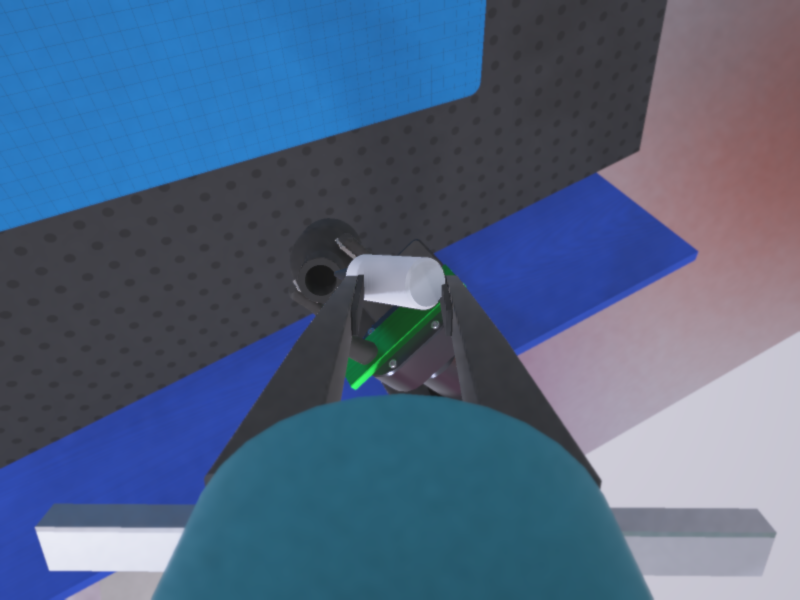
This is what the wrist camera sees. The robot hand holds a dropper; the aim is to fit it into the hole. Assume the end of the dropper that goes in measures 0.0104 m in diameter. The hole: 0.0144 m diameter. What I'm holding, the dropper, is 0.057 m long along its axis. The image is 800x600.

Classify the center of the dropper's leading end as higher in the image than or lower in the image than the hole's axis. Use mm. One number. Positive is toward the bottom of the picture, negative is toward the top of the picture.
-8
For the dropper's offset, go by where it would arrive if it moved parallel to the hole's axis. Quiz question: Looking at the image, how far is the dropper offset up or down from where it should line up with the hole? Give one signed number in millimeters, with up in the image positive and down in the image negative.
+8 mm
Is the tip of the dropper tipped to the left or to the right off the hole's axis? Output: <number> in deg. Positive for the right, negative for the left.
-33
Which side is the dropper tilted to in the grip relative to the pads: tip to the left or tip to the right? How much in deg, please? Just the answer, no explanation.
Left, 38°
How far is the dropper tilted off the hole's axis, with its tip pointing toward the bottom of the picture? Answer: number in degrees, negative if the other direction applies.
6
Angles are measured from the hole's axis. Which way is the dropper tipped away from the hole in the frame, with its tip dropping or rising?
dropping
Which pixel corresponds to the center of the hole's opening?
(320, 280)
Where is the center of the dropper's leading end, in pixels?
(336, 273)
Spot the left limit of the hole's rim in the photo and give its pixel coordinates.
(304, 280)
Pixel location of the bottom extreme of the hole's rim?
(321, 295)
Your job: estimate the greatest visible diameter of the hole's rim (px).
32 px
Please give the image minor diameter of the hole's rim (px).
31 px
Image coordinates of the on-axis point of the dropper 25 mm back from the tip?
(371, 277)
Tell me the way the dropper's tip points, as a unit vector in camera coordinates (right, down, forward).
[-0.60, -0.10, 0.80]
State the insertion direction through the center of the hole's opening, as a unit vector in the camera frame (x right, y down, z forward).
[-0.06, -0.24, 0.97]
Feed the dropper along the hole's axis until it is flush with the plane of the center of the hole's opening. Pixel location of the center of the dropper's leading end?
(338, 262)
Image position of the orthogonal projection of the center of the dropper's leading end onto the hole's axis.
(316, 294)
